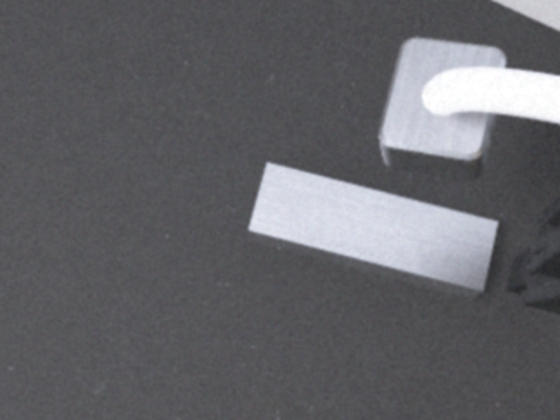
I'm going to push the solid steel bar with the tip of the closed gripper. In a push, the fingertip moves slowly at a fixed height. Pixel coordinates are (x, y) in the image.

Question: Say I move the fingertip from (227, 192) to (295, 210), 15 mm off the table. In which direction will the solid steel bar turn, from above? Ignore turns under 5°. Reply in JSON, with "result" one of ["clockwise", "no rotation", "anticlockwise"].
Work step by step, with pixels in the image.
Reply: In the image, it goes mostly right.
The center of mass is at (369, 231).
The push's line passes through the center of mass.
Pushing right, through the center of mass, slides it with almost no turn.
Answer: {"result": "no rotation"}
